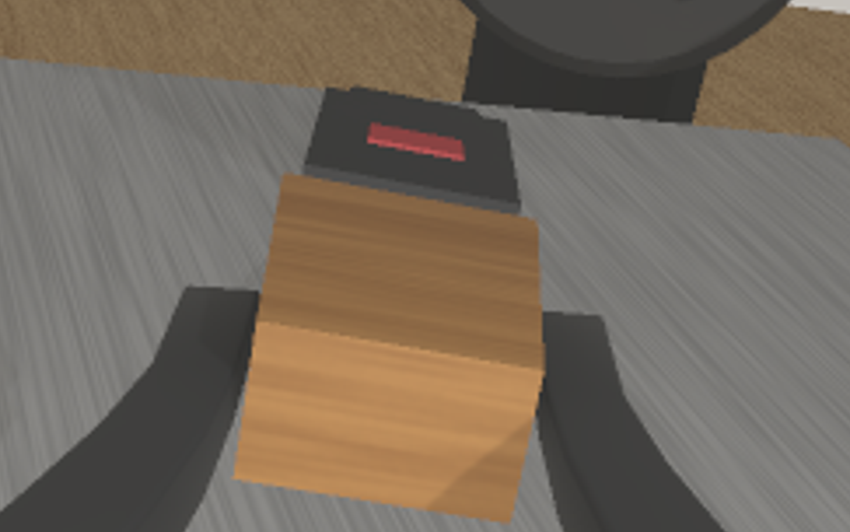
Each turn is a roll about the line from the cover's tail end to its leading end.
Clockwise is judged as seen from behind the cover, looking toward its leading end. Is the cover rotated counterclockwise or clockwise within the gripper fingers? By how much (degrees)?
clockwise, 6°
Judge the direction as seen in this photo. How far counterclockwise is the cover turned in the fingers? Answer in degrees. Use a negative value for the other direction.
-6
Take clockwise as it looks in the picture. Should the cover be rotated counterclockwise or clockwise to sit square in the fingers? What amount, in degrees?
counterclockwise, 6°
